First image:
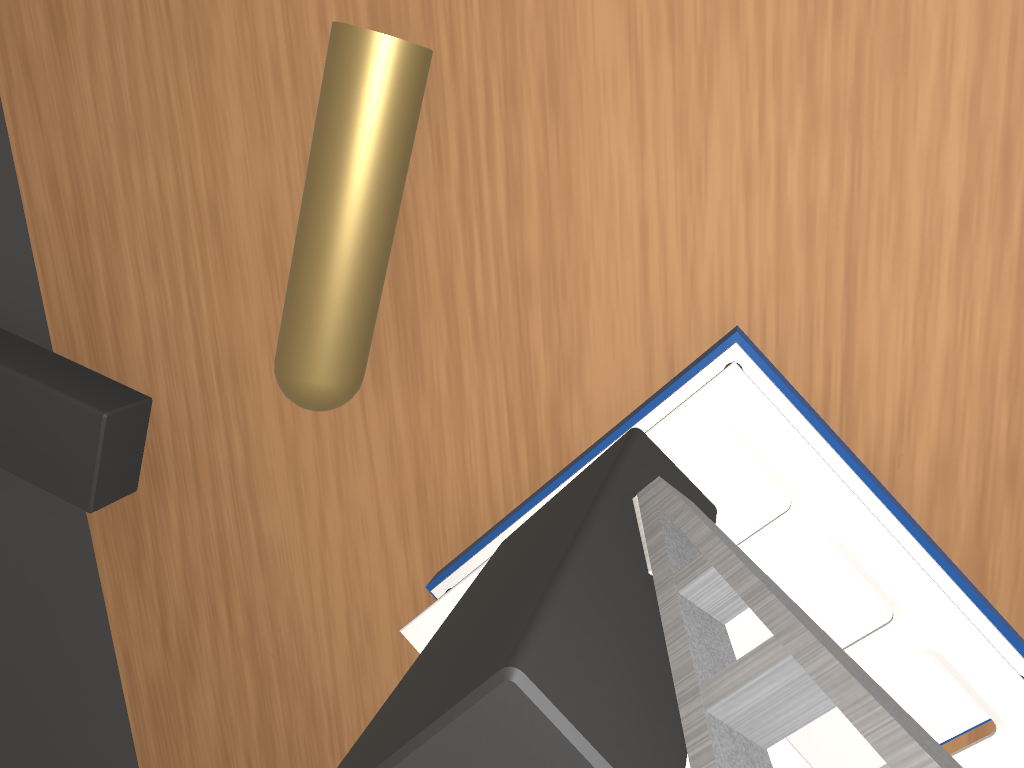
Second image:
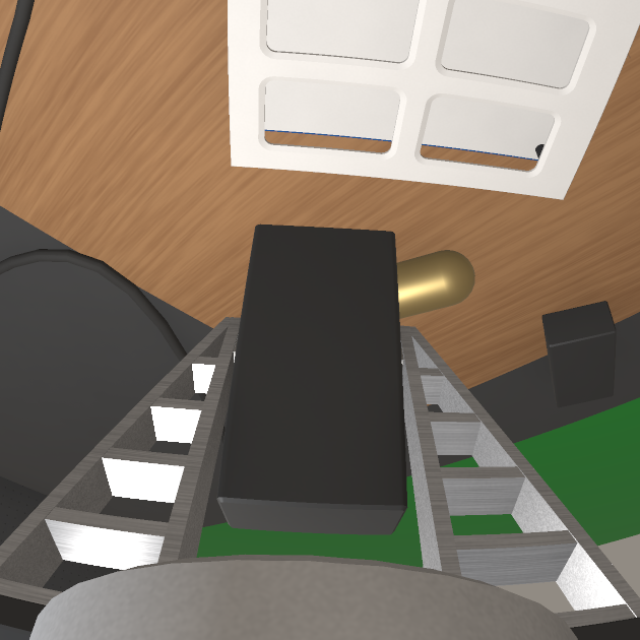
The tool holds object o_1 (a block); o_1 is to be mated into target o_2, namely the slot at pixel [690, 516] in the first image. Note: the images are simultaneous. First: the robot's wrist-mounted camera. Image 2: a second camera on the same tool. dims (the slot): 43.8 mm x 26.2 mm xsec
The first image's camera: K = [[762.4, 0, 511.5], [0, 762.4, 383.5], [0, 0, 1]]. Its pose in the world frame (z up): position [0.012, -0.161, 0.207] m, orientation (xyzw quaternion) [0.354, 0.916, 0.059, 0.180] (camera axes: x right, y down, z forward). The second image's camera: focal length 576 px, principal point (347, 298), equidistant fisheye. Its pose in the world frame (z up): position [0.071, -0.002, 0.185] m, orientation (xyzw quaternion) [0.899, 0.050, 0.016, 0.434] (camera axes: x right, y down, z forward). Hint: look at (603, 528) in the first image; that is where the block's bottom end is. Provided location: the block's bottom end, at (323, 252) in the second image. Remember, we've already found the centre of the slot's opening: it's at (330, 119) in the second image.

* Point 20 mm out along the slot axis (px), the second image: (327, 155)
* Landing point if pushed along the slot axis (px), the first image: (633, 460)
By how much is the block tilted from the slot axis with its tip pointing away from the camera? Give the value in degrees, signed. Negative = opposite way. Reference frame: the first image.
0.2
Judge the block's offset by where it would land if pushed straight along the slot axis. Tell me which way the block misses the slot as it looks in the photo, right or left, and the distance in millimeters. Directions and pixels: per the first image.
Left, 17.4 millimeters
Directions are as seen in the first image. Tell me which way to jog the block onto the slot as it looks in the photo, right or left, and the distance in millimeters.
Right, 17.4 millimeters
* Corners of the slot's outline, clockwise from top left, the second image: (265, 81), (402, 93), (389, 156), (263, 145)
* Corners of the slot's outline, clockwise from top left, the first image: (592, 526), (723, 425), (797, 506), (659, 600)
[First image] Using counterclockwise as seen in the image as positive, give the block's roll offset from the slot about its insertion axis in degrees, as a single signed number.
2.1
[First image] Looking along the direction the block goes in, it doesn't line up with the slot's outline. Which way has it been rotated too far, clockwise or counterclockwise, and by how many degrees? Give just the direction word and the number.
counterclockwise 2.1
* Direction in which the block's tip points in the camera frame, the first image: [0.30, -0.23, 0.93]
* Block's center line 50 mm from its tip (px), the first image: (538, 671)
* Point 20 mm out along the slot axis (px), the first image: (684, 551)
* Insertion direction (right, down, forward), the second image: [0.01, -0.78, 0.62]
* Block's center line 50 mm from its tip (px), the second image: (316, 399)
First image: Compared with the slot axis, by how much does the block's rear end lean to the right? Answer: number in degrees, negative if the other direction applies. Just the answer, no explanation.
-0.6
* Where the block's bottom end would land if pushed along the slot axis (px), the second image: (328, 166)
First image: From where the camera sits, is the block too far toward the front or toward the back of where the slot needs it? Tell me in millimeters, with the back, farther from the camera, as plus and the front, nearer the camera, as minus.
-10.0 mm
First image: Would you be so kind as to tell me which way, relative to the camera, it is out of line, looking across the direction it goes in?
Toward the camera
